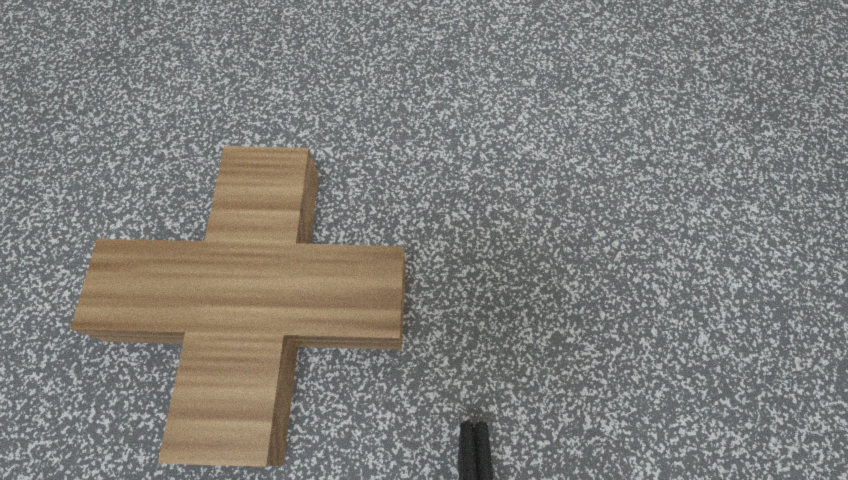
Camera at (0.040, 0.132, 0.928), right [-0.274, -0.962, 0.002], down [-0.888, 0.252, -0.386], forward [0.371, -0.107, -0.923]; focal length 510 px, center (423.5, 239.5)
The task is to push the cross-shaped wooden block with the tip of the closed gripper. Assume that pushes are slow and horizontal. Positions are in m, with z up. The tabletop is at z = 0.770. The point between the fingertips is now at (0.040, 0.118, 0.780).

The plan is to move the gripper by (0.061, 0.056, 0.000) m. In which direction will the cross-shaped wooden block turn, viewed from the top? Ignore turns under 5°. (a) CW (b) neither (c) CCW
b
